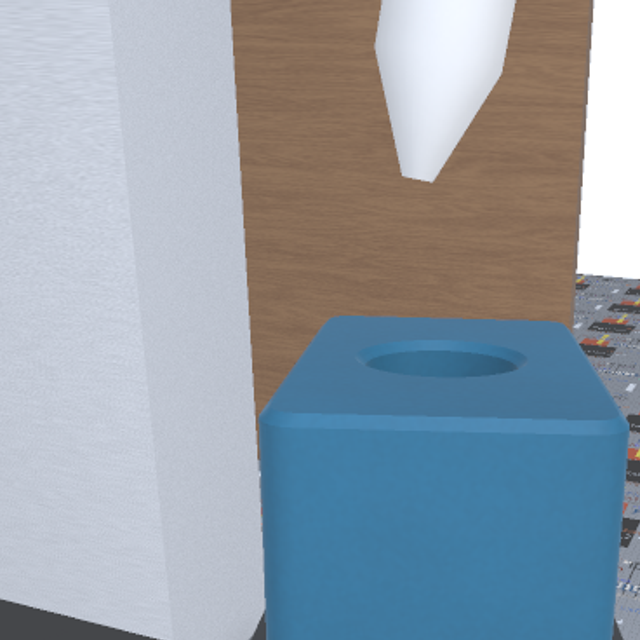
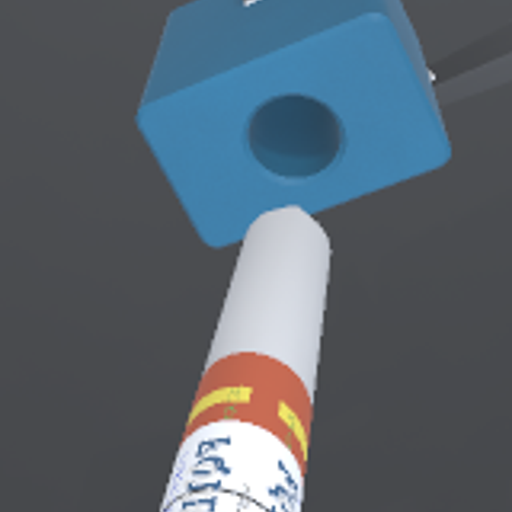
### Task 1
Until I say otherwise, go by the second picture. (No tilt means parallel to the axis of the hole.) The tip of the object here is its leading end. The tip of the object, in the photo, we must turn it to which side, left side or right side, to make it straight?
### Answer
left
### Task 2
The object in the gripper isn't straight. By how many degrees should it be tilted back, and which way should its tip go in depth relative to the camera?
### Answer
8°, tip toward the camera
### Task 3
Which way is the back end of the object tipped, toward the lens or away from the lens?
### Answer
Toward the lens
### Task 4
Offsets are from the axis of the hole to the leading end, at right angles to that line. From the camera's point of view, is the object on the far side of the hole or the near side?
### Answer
The far side
